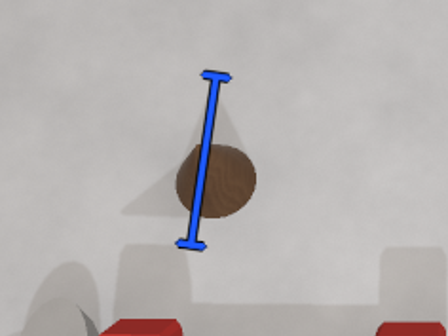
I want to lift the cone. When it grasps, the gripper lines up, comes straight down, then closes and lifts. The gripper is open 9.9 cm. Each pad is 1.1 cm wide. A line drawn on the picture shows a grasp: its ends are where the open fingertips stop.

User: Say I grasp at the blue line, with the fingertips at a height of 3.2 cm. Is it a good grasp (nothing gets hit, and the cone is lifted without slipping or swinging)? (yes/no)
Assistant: yes
